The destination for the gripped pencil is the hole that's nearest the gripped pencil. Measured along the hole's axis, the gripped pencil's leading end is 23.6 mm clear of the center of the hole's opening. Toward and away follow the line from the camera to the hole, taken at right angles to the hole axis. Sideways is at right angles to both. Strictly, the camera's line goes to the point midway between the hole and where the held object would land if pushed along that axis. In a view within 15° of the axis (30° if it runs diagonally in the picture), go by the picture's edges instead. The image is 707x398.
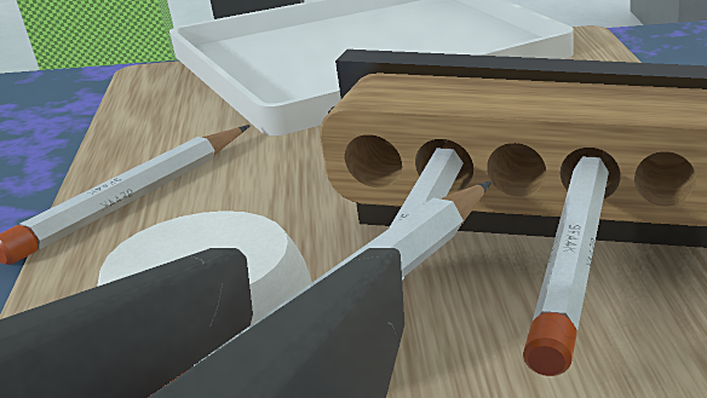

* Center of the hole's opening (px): (516, 170)
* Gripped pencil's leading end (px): (489, 182)
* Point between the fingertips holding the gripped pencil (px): (309, 286)
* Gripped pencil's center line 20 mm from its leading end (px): (442, 217)
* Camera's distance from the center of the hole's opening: 20.7 cm
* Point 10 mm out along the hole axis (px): (508, 190)
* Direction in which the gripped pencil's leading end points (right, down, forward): [0.36, -0.38, 0.85]
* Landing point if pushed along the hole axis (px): (510, 135)
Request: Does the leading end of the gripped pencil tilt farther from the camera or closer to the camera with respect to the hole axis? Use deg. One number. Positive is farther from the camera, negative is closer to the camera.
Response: 1
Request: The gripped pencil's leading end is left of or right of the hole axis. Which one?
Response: Left
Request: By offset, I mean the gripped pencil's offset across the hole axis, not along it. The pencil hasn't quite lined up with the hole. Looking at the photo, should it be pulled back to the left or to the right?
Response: It should be pulled back to the right.
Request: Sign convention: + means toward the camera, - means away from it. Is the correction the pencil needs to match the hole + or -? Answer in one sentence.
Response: The correction is -.
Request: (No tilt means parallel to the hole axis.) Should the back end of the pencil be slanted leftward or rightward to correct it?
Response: It should be slanted rightward.
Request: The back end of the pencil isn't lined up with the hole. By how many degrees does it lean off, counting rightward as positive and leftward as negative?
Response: -16°
